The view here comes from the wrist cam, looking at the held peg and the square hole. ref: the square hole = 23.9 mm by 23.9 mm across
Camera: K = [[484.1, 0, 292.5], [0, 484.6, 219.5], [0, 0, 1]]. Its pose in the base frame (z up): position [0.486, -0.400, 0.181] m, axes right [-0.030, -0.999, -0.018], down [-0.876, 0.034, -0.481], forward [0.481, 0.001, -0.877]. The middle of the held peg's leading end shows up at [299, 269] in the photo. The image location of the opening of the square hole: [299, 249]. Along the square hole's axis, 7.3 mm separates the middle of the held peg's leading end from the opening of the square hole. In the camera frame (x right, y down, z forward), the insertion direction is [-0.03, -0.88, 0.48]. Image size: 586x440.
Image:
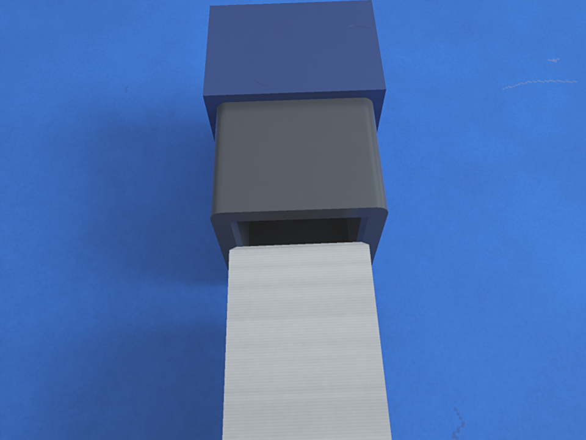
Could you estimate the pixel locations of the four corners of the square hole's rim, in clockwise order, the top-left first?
[236, 224], [362, 219], [351, 269], [248, 272]

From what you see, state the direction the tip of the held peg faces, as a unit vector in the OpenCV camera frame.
[-0.03, -0.88, 0.48]

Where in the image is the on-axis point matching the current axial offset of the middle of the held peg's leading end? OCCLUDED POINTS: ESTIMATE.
[300, 281]

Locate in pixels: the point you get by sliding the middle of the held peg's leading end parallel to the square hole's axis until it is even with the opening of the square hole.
[298, 235]

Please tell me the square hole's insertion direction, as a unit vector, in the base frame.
[1.00, 0.00, 0.00]

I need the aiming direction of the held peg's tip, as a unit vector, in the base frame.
[1.00, 0.00, 0.00]

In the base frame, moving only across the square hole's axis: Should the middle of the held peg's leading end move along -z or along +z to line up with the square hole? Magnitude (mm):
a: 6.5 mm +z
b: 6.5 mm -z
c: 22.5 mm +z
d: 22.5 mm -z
b

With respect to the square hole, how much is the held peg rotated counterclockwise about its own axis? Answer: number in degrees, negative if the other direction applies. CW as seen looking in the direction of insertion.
1

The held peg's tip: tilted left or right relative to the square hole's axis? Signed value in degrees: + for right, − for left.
0

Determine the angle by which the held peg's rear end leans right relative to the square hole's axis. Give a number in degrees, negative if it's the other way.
0

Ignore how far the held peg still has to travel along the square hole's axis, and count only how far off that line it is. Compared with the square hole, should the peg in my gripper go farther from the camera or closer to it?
It should go farther from the camera.

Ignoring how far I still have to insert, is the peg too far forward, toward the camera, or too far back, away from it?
It's too far forward.
